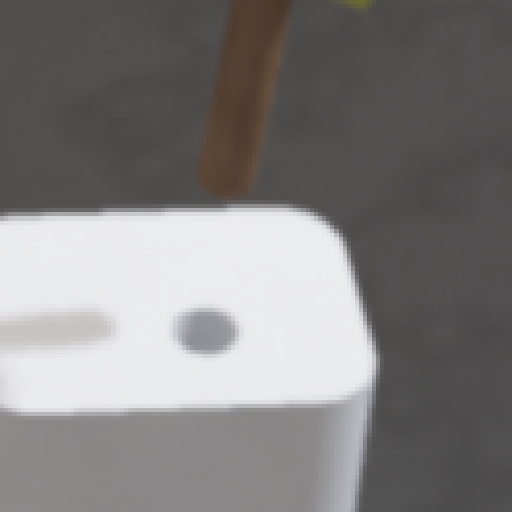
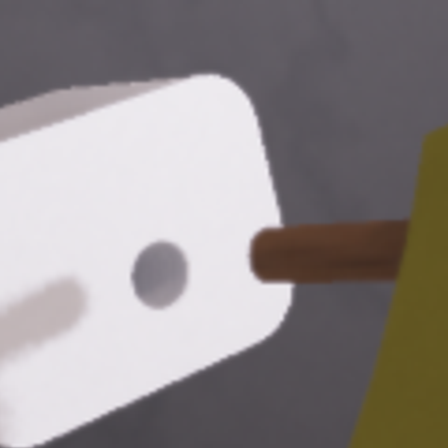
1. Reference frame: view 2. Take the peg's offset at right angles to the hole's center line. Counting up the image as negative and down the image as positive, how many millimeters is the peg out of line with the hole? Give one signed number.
-1.9 mm

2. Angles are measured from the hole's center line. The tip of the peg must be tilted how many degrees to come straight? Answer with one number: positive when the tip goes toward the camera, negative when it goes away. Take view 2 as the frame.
-5.0°

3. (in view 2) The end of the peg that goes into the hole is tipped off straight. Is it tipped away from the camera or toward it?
toward

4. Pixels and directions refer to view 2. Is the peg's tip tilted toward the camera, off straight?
Yes.

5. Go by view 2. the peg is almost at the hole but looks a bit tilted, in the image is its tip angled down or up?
its tip is angled down.

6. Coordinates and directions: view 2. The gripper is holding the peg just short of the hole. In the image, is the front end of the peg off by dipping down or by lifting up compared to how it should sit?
down

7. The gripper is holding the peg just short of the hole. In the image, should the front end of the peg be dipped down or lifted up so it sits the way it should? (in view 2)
up
